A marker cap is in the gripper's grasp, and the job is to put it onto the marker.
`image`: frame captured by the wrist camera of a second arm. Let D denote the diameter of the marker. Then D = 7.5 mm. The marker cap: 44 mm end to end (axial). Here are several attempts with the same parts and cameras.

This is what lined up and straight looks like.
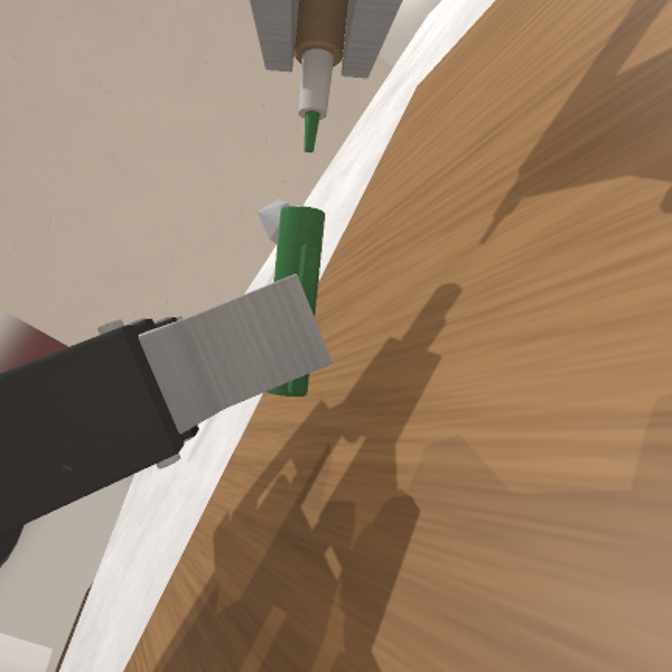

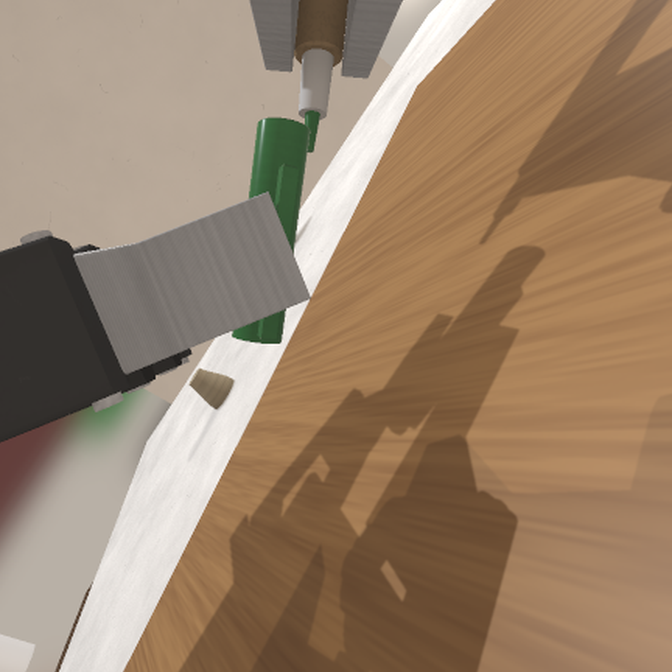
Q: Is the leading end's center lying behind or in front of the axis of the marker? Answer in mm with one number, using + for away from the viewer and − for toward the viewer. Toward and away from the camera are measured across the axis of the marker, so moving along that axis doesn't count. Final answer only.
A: -16.0

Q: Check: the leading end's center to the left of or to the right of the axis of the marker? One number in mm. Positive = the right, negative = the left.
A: -6.0
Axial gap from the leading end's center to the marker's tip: 1.2 mm

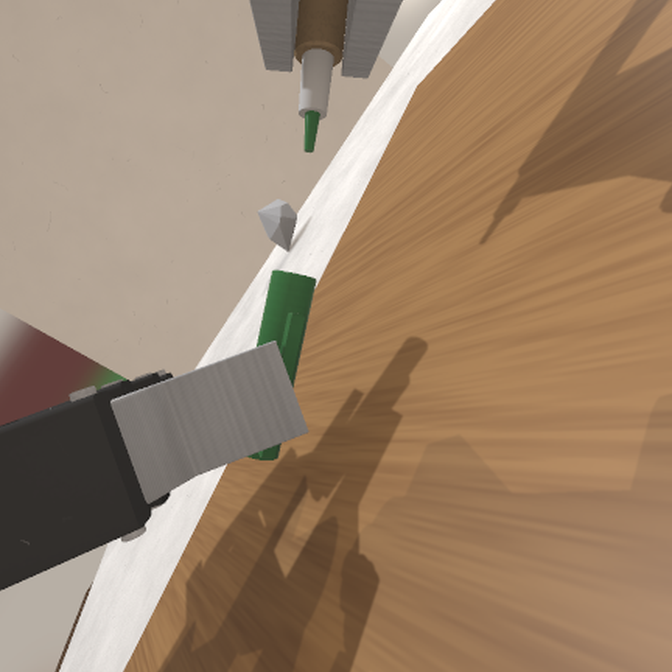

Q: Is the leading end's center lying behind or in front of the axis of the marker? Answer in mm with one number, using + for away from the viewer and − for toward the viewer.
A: -2.1

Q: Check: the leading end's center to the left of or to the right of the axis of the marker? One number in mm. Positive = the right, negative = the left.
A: -0.5
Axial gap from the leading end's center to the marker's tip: 29.7 mm

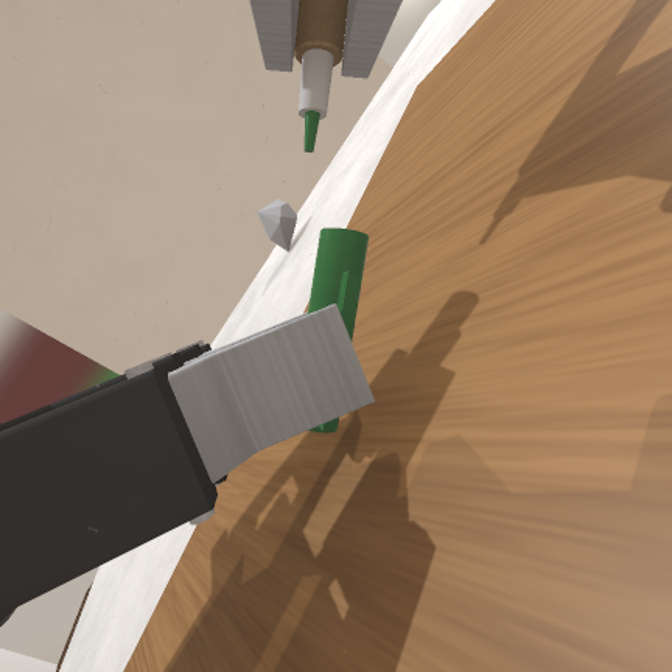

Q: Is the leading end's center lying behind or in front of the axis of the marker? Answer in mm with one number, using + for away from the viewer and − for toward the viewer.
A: -8.2

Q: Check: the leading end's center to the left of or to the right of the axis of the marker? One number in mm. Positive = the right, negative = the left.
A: 10.1
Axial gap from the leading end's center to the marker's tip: 20.0 mm

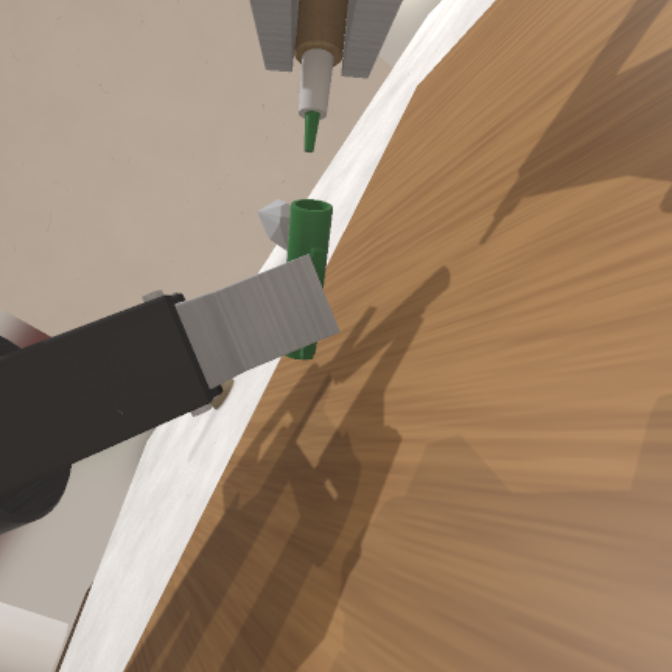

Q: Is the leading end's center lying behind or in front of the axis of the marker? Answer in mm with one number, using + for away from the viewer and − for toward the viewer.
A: 5.4

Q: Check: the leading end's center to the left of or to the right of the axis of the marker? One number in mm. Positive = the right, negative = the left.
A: 2.0
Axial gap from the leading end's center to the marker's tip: 11.3 mm

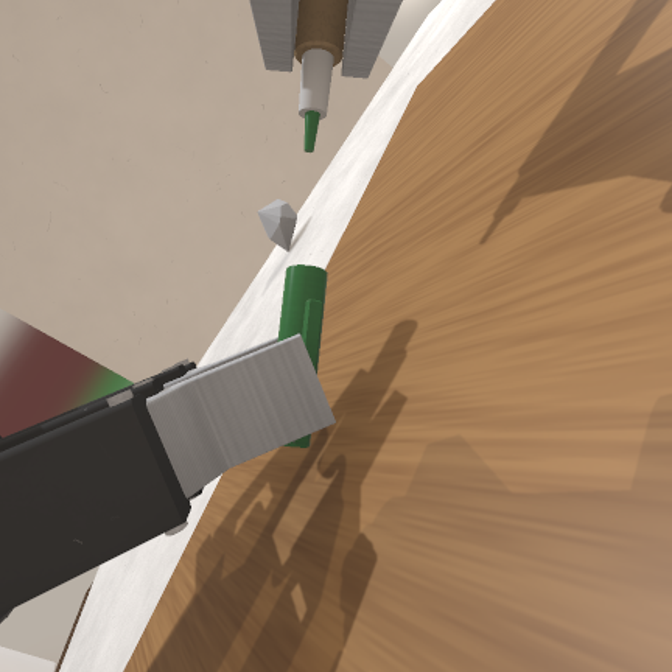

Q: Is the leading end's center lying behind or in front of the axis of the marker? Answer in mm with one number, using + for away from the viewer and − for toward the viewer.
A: 7.4

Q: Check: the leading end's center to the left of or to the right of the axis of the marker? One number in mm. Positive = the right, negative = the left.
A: 2.4
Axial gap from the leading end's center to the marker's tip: 27.6 mm

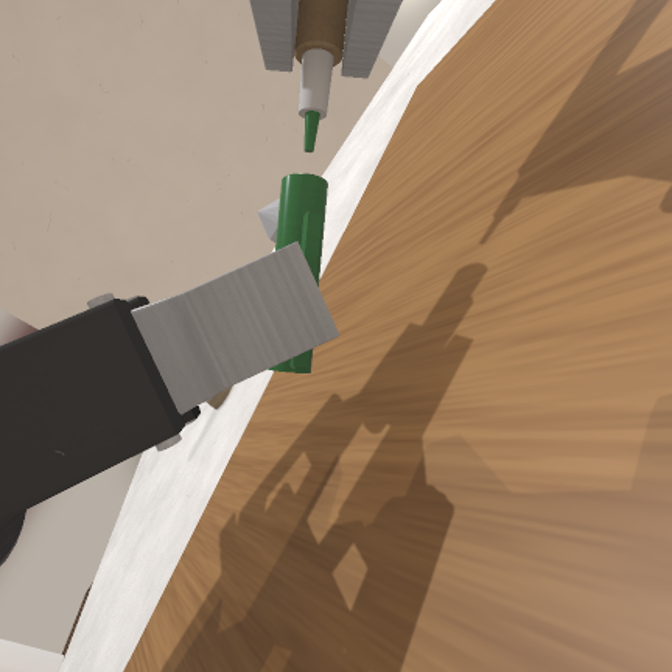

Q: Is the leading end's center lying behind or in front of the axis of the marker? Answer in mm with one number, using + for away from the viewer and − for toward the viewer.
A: -3.5

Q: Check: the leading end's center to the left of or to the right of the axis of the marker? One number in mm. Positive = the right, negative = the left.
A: -0.2
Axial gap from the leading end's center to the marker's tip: 8.2 mm

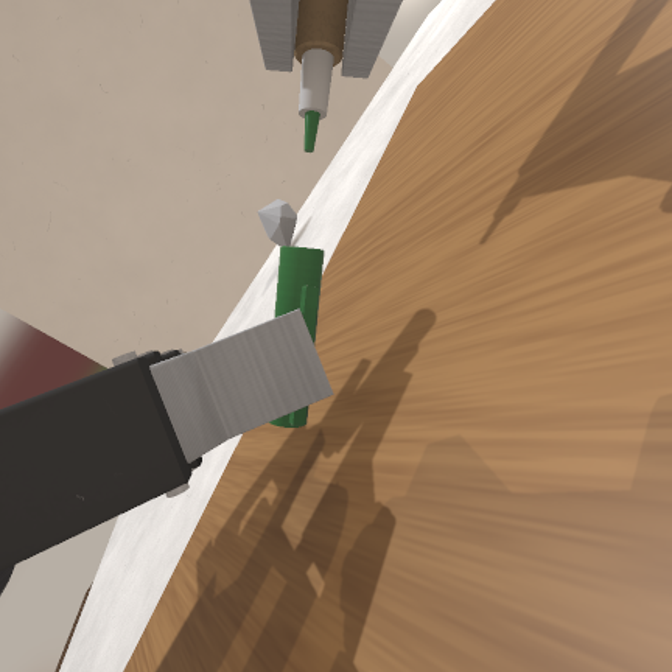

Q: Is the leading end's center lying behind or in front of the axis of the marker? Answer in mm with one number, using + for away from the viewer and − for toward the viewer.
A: 1.7

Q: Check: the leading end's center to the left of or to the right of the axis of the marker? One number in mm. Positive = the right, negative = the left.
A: 0.7
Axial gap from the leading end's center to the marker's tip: 22.8 mm
